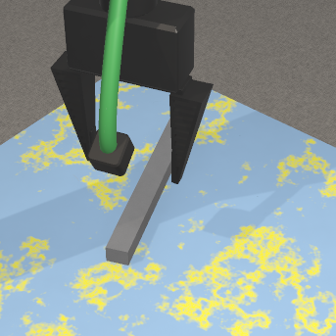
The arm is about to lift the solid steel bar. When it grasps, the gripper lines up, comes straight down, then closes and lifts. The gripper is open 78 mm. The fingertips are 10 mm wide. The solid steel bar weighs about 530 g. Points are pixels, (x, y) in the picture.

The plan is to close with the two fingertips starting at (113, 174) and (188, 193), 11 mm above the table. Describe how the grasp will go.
It's held firmly, and lifts cleanly.
